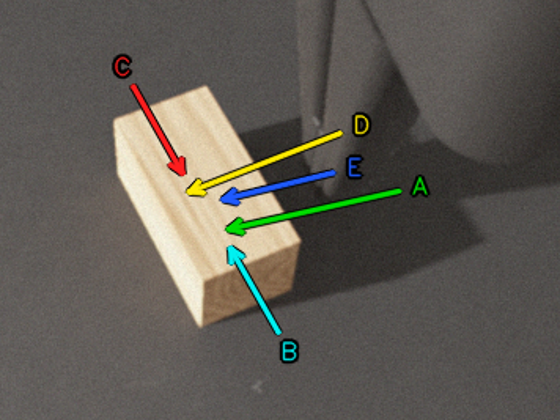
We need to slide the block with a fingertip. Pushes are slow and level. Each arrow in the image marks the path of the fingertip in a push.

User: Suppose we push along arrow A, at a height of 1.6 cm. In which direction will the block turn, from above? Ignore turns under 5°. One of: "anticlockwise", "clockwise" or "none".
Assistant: clockwise
